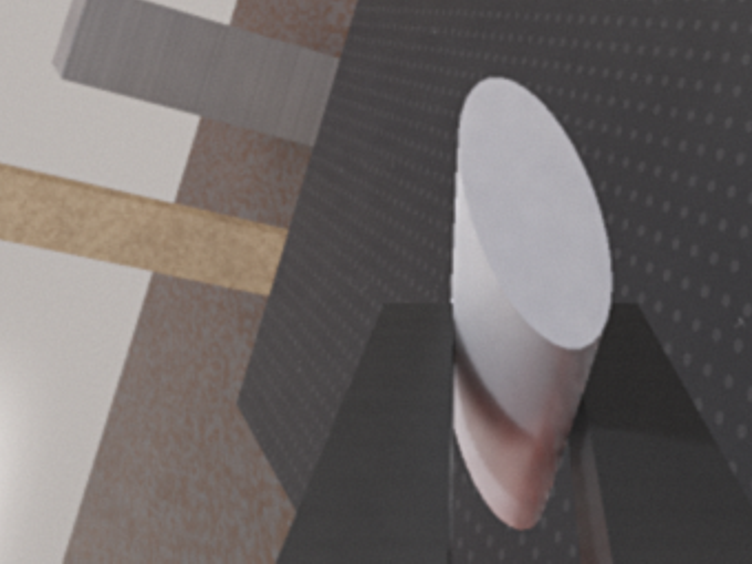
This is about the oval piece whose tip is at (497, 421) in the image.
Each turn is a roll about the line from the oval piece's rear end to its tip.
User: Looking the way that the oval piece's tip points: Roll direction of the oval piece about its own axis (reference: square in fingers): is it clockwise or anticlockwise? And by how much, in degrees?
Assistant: 15 degrees anticlockwise
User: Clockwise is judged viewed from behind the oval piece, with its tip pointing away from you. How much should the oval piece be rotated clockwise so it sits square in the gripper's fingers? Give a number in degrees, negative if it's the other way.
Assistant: 15
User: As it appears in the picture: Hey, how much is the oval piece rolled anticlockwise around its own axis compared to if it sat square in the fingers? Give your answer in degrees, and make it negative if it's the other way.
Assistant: 15
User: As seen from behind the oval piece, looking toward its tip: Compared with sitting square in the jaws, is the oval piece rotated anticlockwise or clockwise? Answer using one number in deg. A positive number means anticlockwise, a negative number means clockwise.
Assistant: 15
